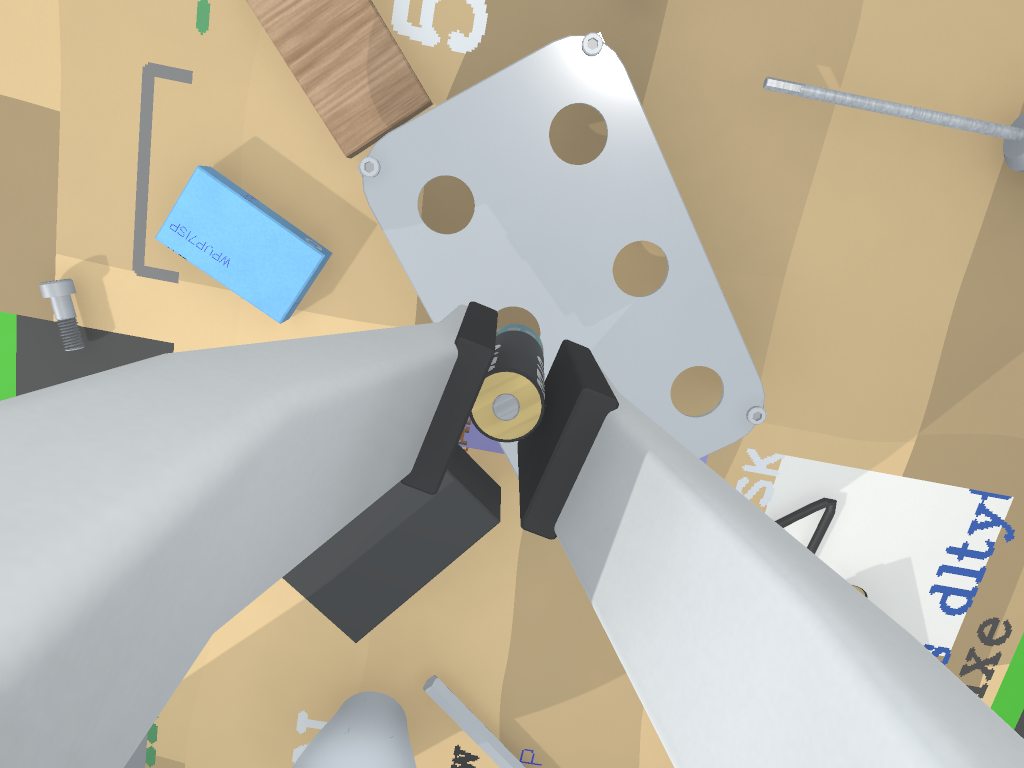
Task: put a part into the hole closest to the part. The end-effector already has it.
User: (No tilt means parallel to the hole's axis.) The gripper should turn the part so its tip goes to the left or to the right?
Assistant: So the tip goes to the left.
